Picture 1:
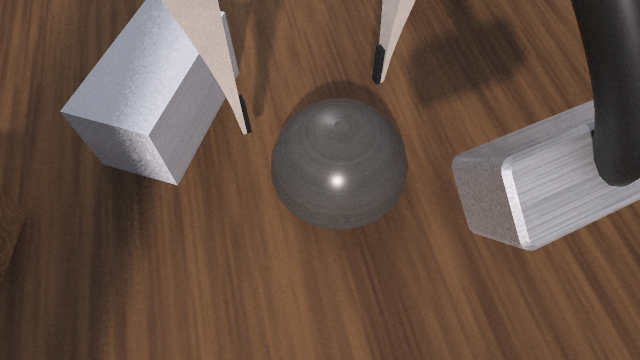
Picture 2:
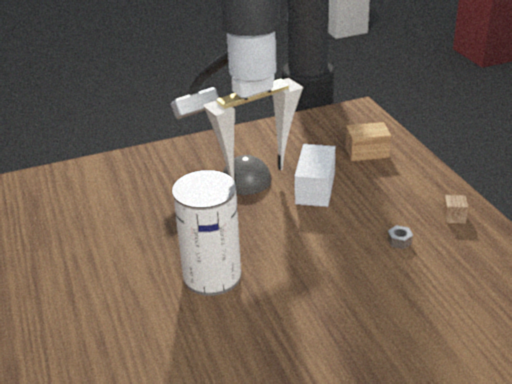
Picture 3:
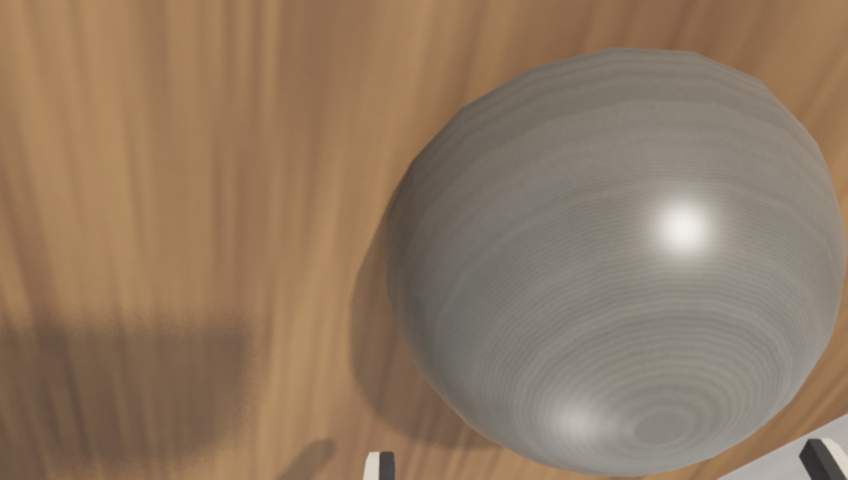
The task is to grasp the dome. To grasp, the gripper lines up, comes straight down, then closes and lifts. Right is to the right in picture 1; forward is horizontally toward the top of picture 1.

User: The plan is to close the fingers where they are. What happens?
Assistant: A finger catches its edge, and pushes it aside.
